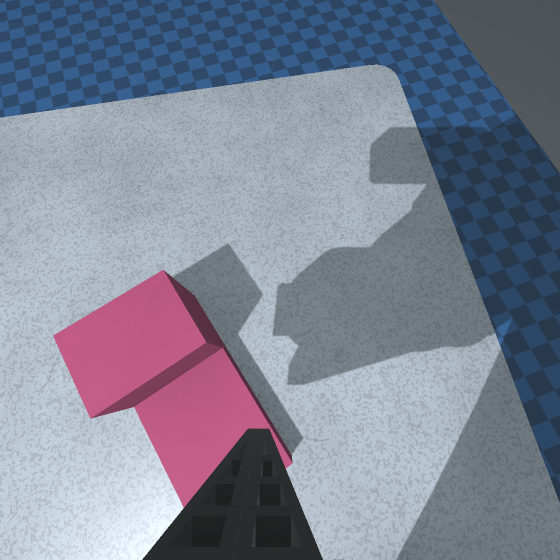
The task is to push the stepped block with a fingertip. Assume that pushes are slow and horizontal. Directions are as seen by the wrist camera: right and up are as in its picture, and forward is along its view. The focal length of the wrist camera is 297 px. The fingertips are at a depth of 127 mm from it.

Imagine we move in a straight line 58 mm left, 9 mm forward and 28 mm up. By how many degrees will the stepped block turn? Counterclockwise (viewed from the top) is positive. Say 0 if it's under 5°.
0

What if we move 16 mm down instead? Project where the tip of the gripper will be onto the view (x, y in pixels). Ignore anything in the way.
[258, 478]

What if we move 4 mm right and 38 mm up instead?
[268, 350]

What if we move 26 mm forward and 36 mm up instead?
[262, 342]

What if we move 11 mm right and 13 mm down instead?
[283, 469]
